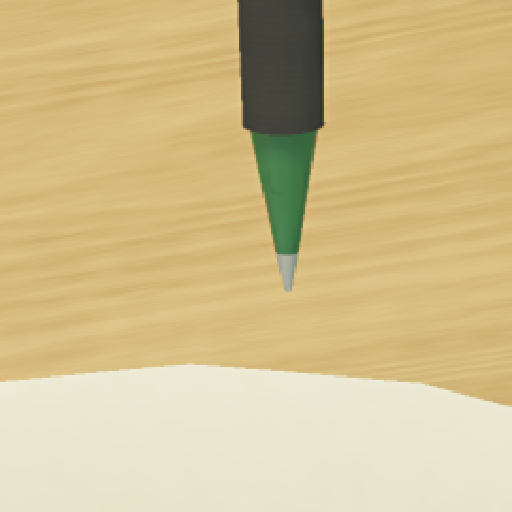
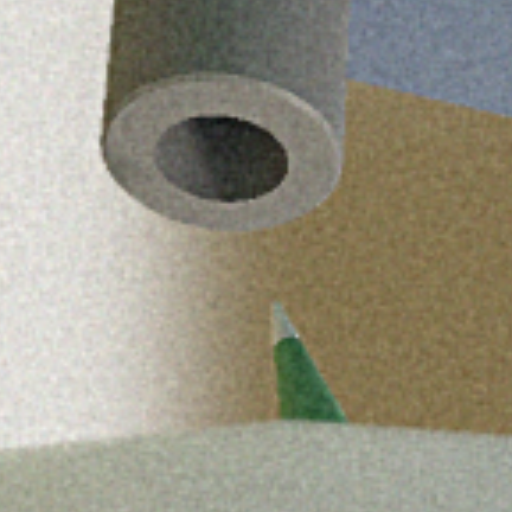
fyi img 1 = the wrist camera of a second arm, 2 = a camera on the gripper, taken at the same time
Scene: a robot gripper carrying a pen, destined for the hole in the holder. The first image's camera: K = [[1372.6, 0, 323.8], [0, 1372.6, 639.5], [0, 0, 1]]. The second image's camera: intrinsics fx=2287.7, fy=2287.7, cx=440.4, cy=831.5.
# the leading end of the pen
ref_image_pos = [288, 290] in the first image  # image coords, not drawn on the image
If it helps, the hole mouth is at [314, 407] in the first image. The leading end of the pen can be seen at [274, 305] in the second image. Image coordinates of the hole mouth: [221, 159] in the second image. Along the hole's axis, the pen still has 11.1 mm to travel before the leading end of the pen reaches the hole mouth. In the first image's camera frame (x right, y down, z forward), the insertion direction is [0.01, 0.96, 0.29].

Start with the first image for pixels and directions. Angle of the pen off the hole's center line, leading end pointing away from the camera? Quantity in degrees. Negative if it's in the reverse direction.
18
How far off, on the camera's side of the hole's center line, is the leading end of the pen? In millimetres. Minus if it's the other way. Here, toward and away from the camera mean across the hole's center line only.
4.0
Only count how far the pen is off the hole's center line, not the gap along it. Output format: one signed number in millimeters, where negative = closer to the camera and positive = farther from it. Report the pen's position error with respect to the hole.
-4.0
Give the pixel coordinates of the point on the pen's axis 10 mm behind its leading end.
[285, 179]
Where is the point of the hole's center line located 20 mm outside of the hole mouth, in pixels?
[311, 189]
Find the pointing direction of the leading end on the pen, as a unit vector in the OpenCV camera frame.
[0.01, 0.82, 0.57]
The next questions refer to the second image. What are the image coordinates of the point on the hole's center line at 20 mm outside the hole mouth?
[204, 396]
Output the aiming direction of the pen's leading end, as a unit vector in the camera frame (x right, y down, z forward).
[-0.29, -0.88, 0.38]
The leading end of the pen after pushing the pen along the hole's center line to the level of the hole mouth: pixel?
[281, 177]
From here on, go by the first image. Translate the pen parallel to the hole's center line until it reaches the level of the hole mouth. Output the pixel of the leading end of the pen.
[290, 412]
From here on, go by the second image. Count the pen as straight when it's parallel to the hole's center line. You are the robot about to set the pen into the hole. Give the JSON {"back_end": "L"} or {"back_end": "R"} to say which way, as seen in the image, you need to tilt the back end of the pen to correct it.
{"back_end": "L"}
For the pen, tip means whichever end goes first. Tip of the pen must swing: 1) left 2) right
2
